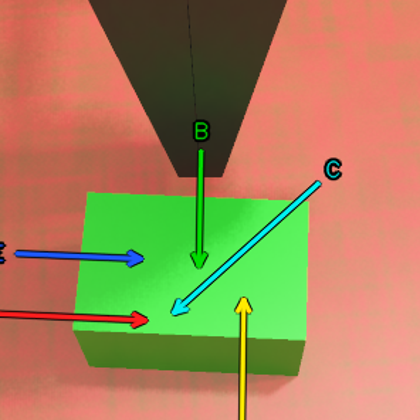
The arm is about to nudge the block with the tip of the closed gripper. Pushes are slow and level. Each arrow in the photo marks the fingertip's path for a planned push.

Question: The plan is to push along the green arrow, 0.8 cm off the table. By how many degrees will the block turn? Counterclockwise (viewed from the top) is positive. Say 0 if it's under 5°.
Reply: 0
